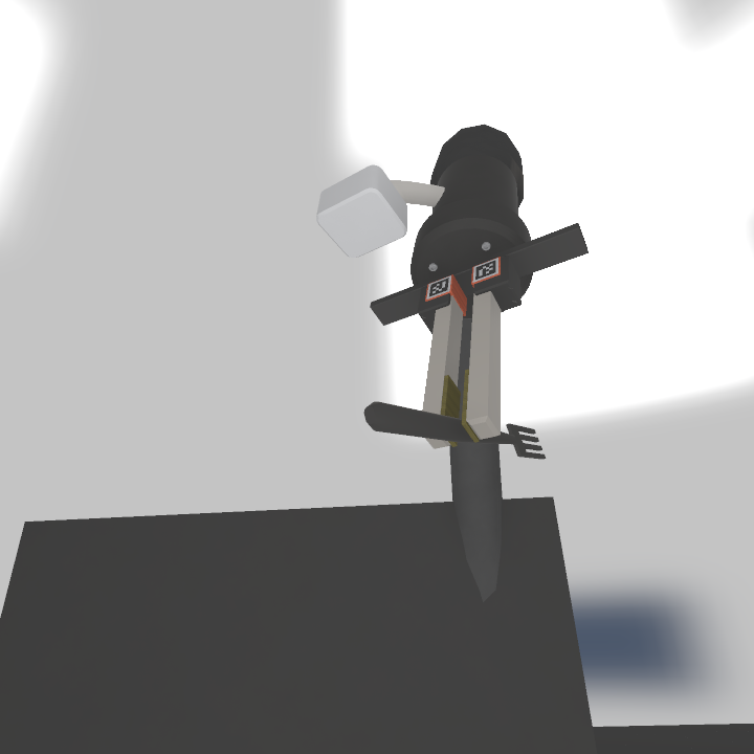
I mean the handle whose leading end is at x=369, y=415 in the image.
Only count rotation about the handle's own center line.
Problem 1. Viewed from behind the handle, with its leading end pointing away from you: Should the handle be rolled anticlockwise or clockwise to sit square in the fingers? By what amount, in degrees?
anticlockwise, 9.9°
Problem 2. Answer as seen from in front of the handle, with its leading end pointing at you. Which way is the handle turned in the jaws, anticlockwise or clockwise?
anticlockwise
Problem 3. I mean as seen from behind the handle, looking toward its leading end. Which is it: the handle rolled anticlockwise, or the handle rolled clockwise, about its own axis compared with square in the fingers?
clockwise
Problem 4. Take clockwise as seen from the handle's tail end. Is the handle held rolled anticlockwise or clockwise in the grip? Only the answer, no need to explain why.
clockwise
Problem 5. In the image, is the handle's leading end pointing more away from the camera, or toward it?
toward
